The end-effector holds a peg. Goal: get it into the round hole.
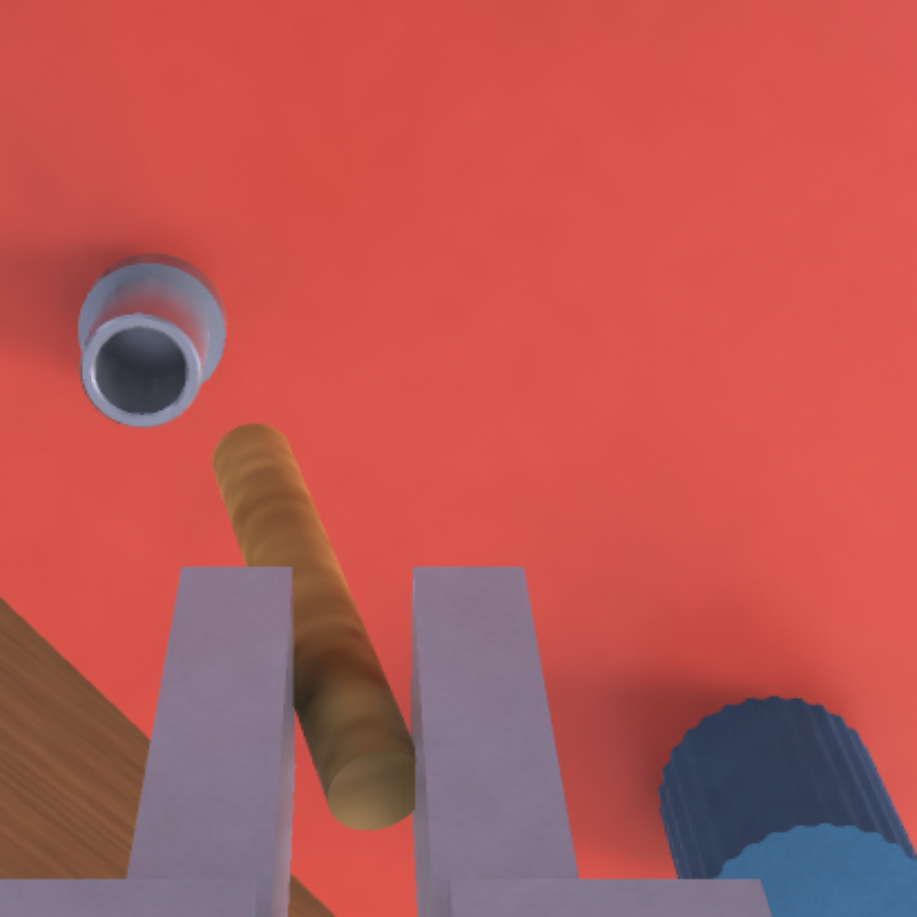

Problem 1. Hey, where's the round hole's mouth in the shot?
(140, 372)
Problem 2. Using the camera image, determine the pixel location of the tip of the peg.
(251, 458)
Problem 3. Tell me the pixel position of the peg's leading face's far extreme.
(242, 492)
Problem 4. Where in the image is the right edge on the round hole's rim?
(185, 382)
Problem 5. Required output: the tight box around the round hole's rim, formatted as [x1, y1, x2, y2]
[94, 329, 186, 415]
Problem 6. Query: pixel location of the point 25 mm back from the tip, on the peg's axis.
(303, 595)
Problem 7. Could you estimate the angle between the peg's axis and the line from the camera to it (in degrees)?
33.5°
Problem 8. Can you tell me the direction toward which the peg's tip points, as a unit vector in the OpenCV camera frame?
[-0.24, -0.48, 0.84]
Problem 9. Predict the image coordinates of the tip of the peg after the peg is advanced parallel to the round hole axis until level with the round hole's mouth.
(264, 350)
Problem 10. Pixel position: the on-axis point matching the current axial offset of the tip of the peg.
(108, 483)
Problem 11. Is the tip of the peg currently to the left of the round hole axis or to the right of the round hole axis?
right
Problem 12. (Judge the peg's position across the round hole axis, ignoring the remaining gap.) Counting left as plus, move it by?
14.1 mm
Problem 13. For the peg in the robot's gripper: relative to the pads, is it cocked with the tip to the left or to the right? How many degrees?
left, 13.9°
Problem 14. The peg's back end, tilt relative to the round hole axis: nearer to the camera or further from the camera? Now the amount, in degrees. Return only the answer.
further, 5.6°
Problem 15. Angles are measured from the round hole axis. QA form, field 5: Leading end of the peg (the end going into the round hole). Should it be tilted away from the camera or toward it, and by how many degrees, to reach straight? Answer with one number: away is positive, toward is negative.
5.6°
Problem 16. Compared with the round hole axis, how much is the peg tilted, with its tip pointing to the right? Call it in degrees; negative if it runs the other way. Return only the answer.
-15.4
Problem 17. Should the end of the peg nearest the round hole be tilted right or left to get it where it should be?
right
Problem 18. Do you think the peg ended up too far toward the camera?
Yes
